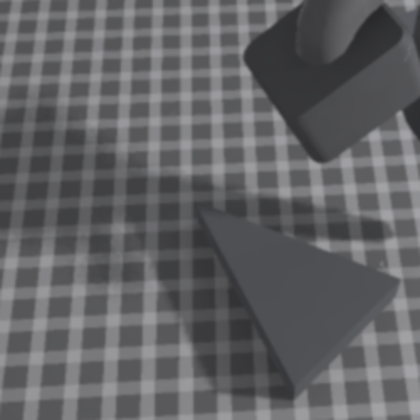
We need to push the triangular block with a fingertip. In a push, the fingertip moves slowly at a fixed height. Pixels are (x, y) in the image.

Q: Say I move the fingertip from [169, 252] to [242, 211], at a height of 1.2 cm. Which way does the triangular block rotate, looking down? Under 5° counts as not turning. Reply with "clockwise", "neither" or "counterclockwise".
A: clockwise
